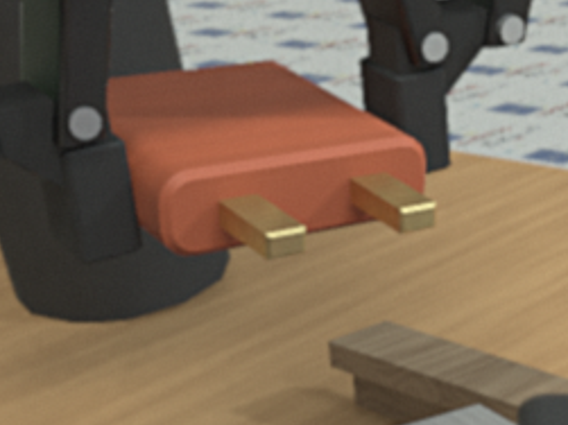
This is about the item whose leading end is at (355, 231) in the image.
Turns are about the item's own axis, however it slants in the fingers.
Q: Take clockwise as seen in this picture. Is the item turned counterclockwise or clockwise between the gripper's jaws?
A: clockwise

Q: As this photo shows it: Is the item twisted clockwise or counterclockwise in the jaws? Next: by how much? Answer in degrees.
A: clockwise, 5°

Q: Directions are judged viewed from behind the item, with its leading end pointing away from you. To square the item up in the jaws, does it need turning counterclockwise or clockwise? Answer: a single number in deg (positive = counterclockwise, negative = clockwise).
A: -5
